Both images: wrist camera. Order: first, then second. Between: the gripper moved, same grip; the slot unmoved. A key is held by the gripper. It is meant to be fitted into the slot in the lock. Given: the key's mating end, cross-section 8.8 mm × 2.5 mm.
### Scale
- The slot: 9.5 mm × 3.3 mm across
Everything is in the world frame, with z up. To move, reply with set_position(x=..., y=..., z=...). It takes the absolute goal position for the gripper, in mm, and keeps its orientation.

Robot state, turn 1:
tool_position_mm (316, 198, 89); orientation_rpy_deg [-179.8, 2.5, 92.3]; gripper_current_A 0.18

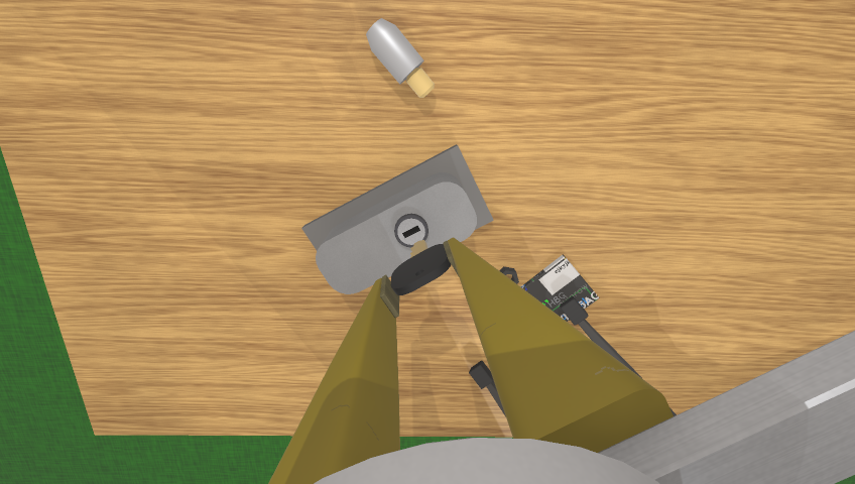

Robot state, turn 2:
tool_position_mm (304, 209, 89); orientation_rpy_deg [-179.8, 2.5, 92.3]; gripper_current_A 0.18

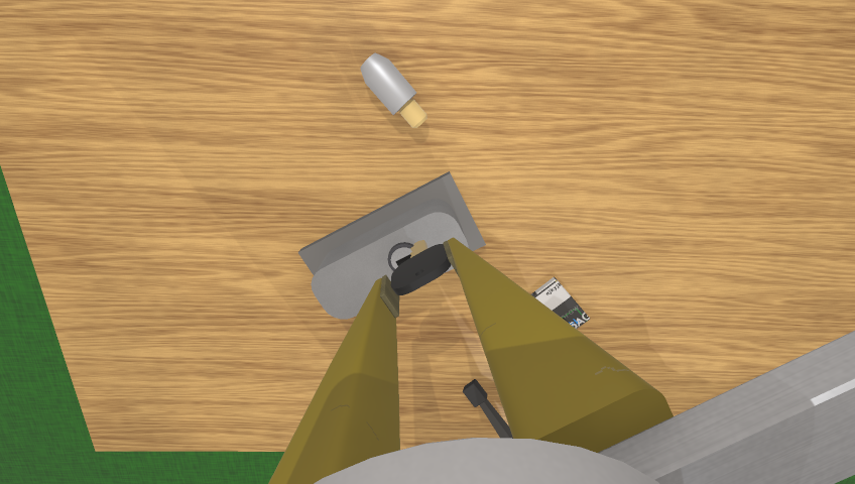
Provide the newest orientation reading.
[-179.8, 2.5, 92.3]
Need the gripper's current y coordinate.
209 mm
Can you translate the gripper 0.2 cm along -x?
set_position(x=302, y=209, z=89)
